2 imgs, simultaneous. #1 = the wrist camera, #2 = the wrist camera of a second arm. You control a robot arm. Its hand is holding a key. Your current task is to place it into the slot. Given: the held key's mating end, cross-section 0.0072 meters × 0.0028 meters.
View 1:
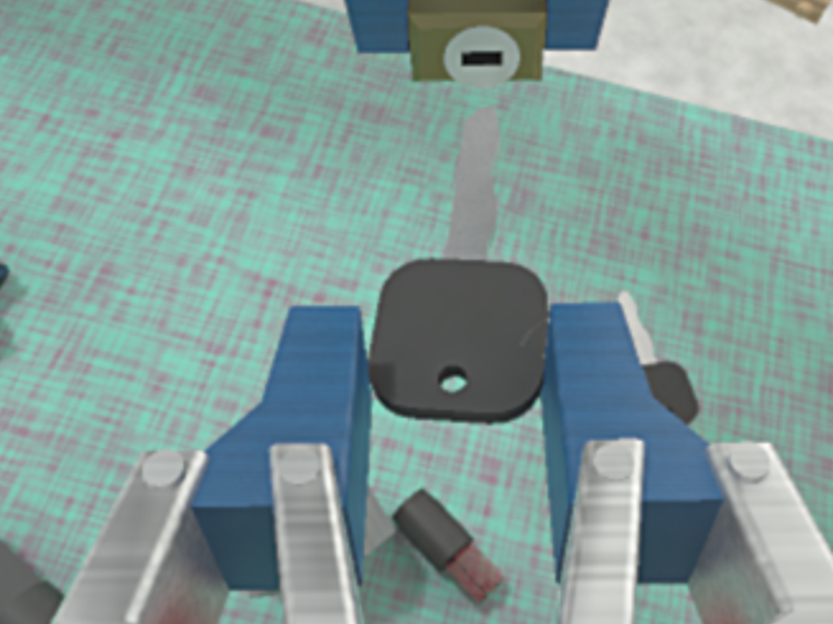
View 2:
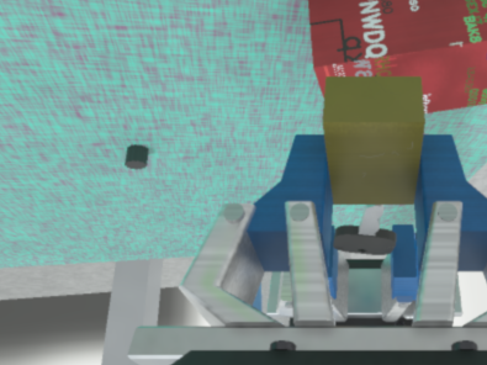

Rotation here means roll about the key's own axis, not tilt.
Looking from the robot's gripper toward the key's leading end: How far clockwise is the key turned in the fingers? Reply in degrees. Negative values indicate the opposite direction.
-4
